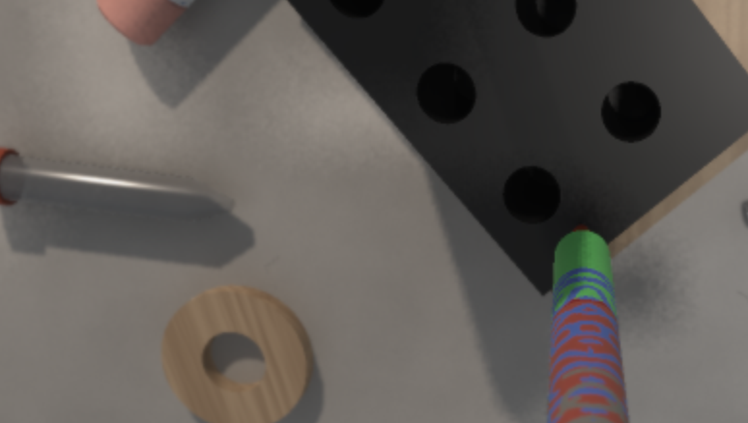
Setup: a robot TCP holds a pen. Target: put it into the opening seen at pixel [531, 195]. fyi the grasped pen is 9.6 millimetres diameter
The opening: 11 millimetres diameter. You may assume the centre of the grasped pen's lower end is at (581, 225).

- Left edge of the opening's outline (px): (502, 194)
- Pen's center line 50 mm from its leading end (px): (584, 315)
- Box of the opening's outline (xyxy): [503, 165, 560, 223]
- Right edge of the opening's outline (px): (560, 195)
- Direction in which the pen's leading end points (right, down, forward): [-0.02, -0.40, 0.92]
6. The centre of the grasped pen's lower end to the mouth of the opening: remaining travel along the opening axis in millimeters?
Unclear when looking along the axis: probably 0 to 15 mm. A look from the side would settle it.
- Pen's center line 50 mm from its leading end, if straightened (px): (563, 294)
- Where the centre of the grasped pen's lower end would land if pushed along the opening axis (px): (581, 224)
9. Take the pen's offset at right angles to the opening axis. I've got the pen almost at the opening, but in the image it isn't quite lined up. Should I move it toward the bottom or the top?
top
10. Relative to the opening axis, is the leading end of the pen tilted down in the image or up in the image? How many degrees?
Up, 4°
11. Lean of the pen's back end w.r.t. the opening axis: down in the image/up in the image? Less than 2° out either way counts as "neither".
Down
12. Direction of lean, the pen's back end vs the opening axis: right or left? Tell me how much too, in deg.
Right, 3°
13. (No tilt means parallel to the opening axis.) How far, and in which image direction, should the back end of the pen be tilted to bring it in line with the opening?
3° to the left
